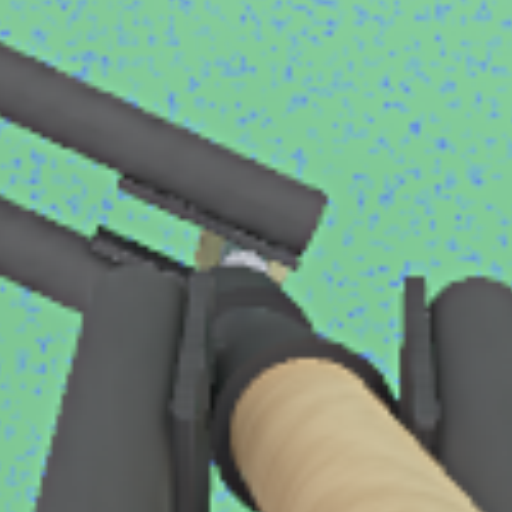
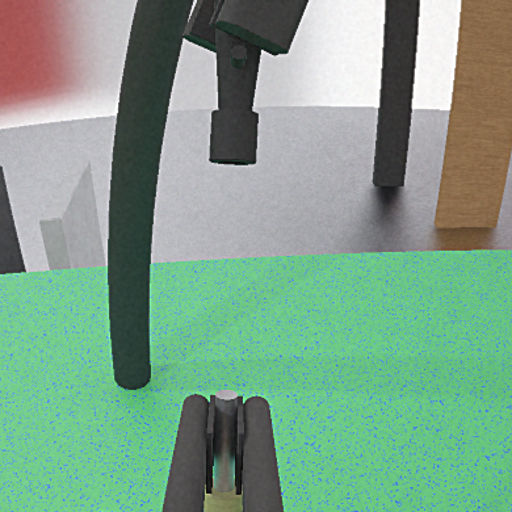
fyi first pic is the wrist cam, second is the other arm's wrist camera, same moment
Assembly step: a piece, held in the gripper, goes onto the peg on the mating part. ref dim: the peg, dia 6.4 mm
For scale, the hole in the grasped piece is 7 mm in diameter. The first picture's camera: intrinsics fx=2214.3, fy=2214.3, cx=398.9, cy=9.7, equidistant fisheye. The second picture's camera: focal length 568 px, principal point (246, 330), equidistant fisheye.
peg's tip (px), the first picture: (243, 278)
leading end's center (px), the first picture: (231, 327)
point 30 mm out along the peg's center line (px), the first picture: (243, 302)
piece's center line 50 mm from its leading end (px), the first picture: (320, 454)
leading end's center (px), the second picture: (232, 162)
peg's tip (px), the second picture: (226, 394)
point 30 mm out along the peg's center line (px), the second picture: (230, 293)
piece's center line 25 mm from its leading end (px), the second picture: (237, 68)
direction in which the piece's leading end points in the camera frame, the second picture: [-0.05, 0.98, 0.18]
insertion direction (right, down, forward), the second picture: [-0.04, 0.94, 0.33]
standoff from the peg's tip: 65.2 mm
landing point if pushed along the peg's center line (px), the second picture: (224, 397)
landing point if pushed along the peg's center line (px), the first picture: (233, 268)

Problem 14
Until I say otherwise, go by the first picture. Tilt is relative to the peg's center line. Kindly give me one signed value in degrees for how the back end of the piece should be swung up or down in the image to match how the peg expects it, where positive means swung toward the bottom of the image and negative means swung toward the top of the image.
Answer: -4°

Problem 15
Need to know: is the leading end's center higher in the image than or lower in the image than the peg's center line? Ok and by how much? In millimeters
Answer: higher, 1.2 mm

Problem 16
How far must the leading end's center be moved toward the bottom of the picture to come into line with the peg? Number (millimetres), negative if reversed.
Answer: 1.2

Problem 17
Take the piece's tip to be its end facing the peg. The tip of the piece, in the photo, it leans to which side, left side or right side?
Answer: left

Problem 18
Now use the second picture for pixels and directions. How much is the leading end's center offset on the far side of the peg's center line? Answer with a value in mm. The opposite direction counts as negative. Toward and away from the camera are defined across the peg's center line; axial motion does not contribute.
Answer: -1.6

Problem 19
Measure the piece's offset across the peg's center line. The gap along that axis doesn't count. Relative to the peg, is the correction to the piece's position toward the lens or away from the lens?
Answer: Away from the lens
